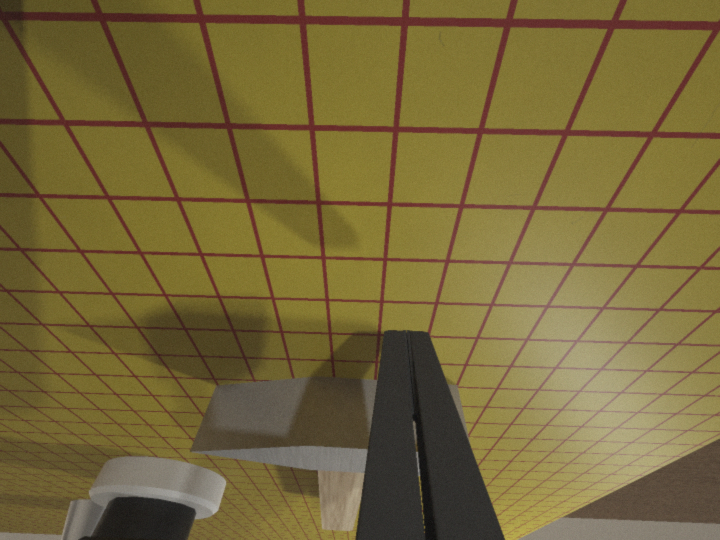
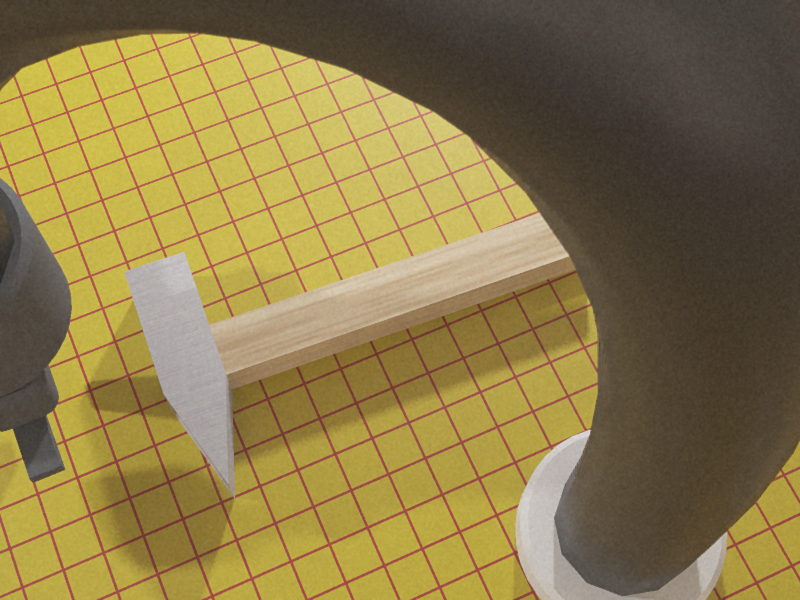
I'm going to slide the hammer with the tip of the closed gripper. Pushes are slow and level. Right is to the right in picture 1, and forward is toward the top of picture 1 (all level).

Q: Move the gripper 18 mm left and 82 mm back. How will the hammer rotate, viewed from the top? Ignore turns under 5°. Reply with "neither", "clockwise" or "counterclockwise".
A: neither
